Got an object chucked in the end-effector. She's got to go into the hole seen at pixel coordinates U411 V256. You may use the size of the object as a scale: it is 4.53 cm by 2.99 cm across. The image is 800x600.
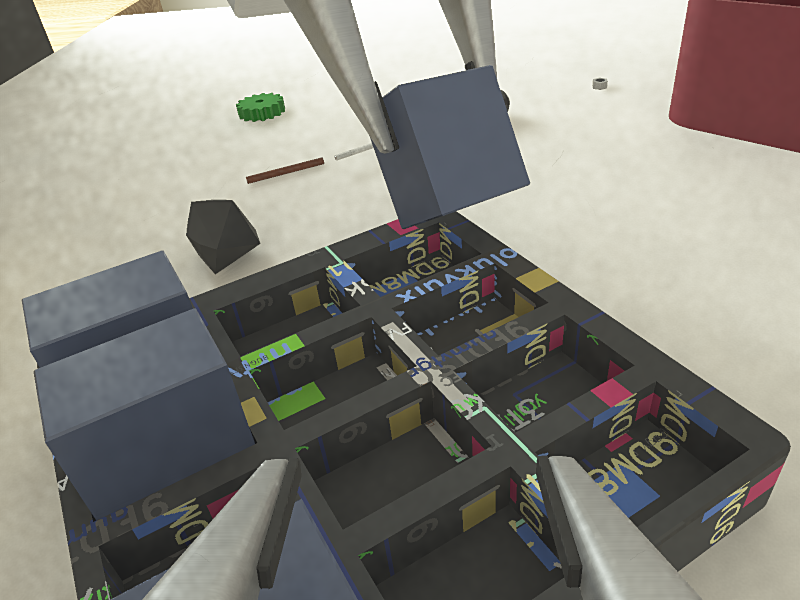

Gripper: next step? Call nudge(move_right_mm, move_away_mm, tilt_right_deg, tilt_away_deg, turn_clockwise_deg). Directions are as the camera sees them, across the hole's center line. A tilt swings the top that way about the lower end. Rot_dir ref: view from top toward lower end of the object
nudge(-23.0, -10.7, 15, -30, 7)
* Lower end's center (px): (466, 207)
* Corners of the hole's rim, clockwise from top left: (343, 259), (438, 222), (481, 253), (380, 297)
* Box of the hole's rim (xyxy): [343, 222, 481, 297]
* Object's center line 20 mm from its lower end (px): (449, 159)
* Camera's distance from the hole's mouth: 25.6 cm
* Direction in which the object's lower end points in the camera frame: [0.33, 0.94, 0.10]
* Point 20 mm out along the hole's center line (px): (407, 213)
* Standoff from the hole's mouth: 14.8 mm
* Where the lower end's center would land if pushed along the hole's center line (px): (466, 238)
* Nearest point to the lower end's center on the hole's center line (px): (408, 225)
